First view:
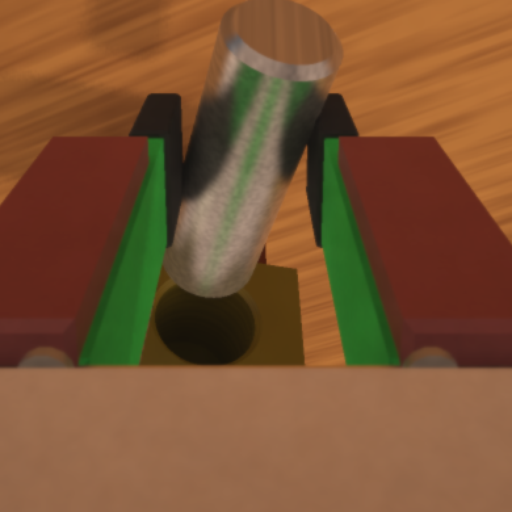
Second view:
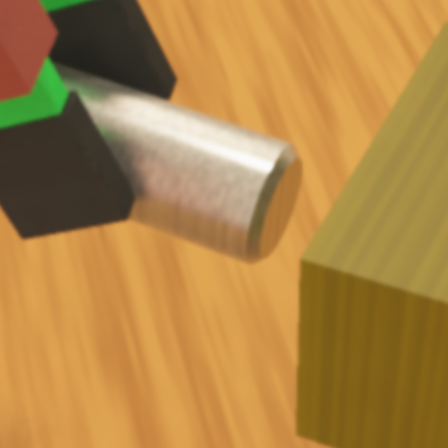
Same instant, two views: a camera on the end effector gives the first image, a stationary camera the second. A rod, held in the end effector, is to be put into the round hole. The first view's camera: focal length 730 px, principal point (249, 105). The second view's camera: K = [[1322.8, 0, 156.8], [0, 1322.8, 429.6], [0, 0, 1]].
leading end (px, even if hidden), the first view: (206, 260)
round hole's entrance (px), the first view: (206, 316)
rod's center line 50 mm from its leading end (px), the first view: (254, 121)
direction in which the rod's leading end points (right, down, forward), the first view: [-0.23, 0.71, 0.66]
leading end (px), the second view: (281, 208)
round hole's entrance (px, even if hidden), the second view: (383, 208)
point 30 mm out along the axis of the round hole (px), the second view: (234, 166)
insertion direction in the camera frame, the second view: [0.89, 0.32, -0.33]
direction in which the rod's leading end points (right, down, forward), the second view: [0.89, 0.37, -0.26]
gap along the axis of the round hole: 18.4 mm
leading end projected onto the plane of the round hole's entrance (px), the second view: (374, 235)
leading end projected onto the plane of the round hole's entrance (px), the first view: (192, 304)

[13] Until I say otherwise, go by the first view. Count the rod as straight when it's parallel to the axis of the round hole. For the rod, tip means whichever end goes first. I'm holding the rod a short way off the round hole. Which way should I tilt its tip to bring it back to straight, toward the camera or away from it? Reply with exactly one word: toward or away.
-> toward

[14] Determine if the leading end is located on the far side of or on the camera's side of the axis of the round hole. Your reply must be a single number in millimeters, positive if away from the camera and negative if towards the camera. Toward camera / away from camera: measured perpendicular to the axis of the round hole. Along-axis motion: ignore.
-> 2.2

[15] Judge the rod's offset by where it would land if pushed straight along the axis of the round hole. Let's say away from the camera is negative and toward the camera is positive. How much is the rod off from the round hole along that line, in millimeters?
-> -2.2 mm
